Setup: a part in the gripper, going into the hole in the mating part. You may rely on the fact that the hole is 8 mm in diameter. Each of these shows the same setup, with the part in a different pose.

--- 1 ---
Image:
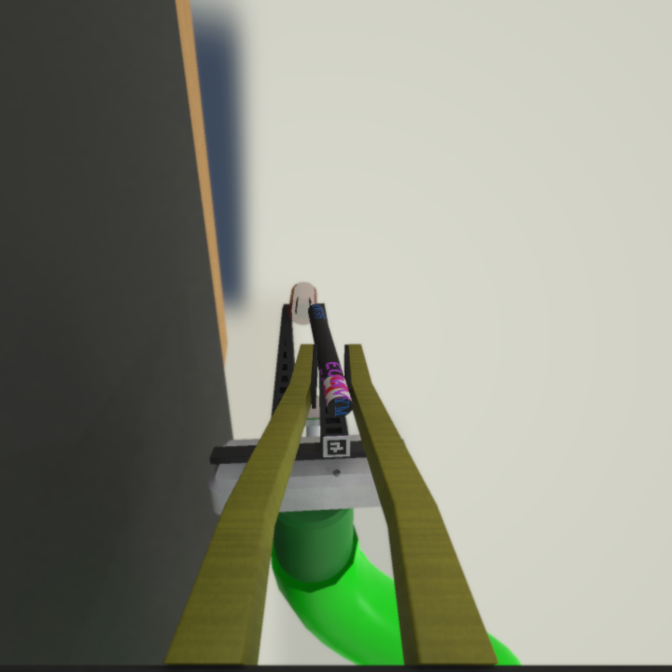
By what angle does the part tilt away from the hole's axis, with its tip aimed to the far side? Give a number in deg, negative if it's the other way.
-1
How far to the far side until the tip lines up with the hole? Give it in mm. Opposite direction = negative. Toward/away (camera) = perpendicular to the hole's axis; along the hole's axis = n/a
3.2

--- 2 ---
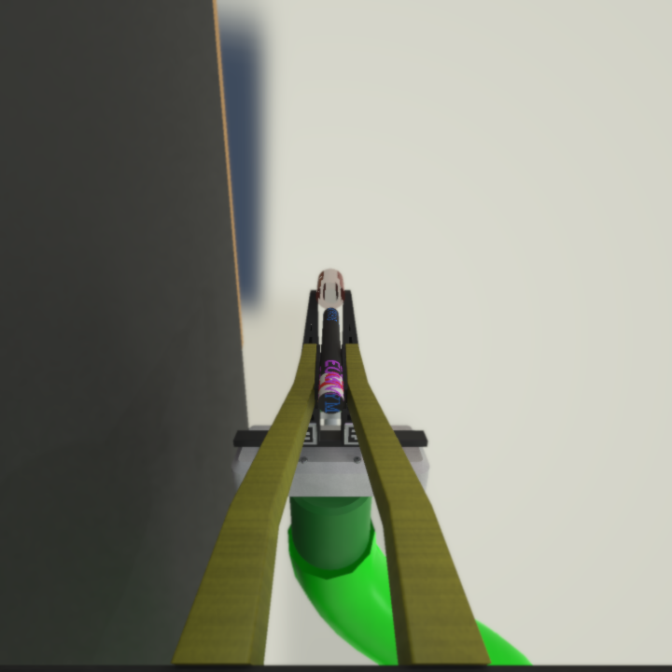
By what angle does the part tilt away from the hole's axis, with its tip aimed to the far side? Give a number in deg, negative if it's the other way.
2
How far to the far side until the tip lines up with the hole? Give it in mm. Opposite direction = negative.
-5.0

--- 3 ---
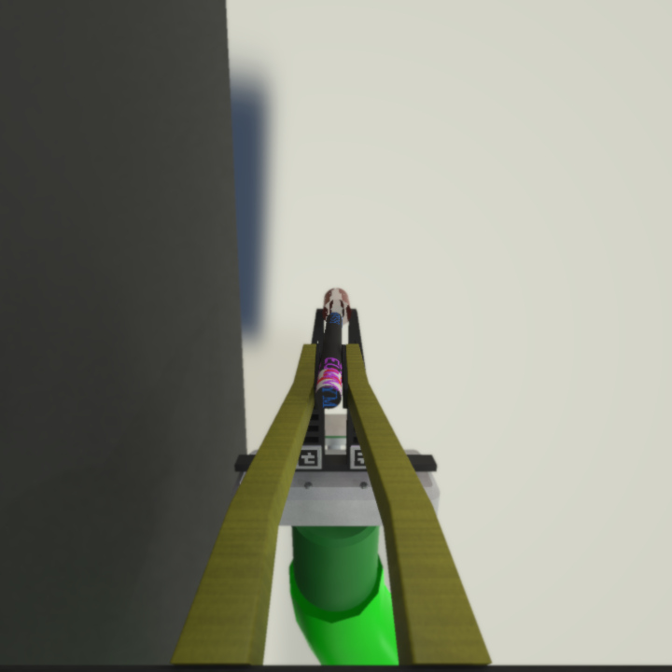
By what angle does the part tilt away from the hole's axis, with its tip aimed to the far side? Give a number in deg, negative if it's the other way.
0
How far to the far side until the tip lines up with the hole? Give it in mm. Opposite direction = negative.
0.1

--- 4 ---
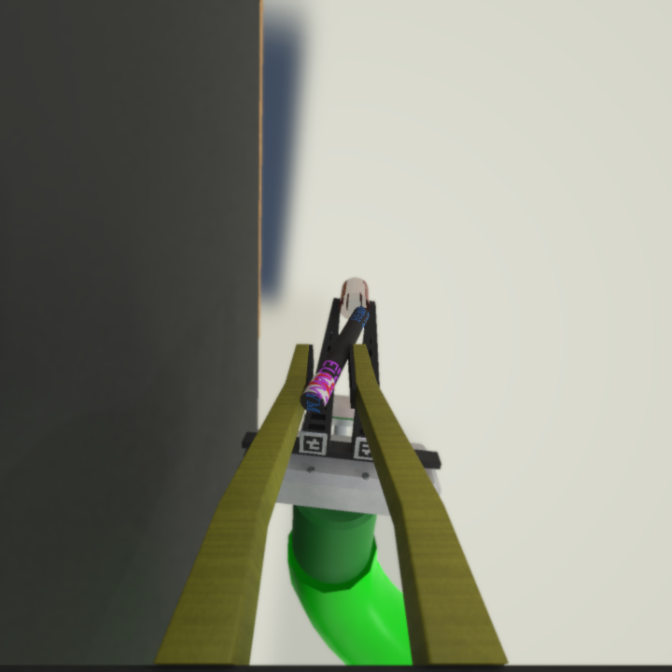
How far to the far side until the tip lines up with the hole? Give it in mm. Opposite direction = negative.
-1.3

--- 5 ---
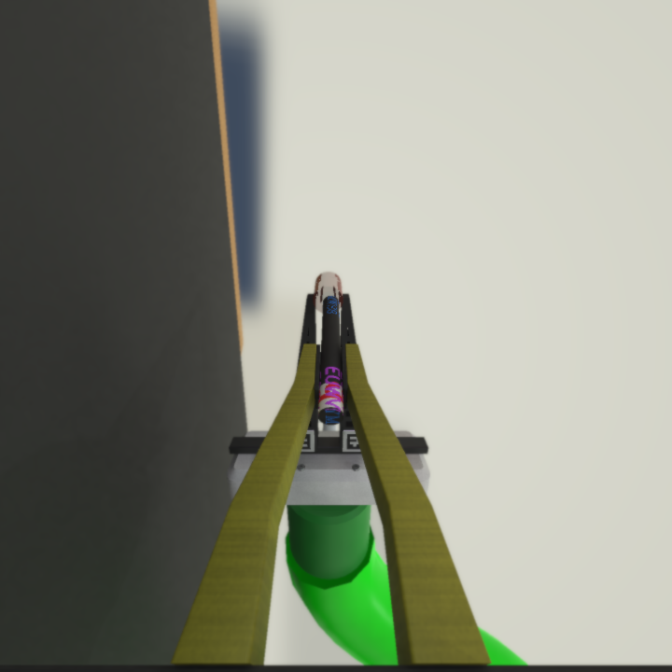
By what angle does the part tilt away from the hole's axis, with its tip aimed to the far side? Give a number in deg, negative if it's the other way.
-8
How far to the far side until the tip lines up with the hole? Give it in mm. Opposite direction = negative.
1.7

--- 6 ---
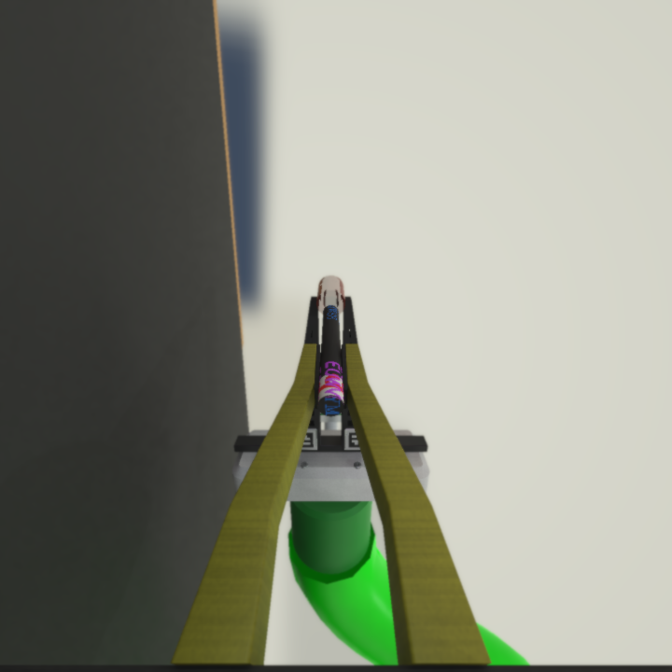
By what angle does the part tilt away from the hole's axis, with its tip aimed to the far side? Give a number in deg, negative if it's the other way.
0
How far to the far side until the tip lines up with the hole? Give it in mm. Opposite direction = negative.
0.0

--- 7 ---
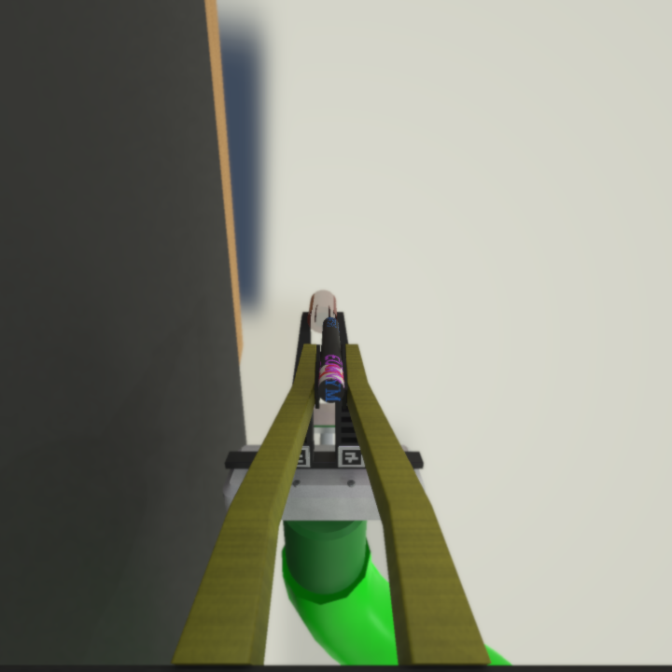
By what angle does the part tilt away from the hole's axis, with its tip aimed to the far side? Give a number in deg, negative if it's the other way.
10
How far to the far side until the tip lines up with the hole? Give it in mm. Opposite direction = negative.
-0.8

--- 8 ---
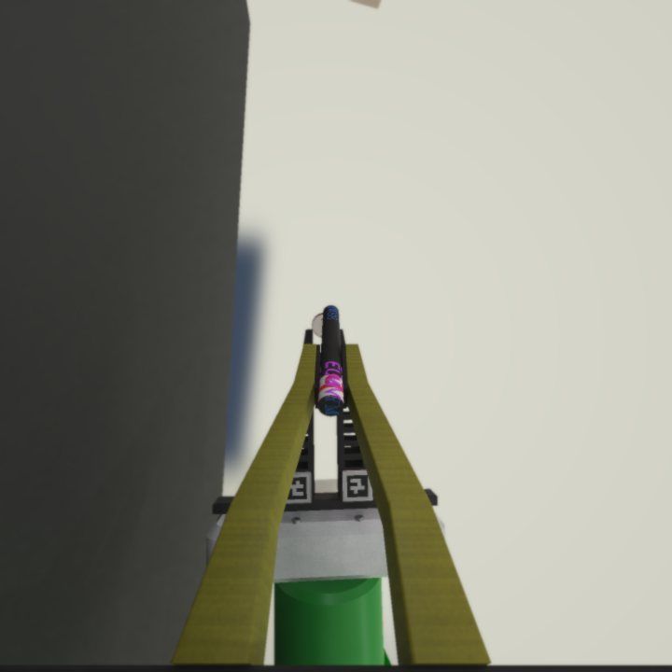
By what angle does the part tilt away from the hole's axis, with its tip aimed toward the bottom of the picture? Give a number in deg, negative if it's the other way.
-28
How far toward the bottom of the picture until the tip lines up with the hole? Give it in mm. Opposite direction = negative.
5.8
